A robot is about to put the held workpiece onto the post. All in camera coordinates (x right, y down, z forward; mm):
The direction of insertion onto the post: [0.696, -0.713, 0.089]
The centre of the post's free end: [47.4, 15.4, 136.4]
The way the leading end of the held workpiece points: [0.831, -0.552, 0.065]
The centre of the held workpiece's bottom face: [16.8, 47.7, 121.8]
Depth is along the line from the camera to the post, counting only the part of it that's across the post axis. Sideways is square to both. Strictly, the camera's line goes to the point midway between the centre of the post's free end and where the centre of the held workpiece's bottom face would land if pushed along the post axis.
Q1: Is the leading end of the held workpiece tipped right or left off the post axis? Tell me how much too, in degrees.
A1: right, 12°
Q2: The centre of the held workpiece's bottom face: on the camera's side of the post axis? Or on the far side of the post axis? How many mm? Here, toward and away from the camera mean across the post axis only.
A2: camera's side, 9.8 mm
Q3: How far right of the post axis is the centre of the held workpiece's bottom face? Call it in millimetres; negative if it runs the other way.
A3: +4.2
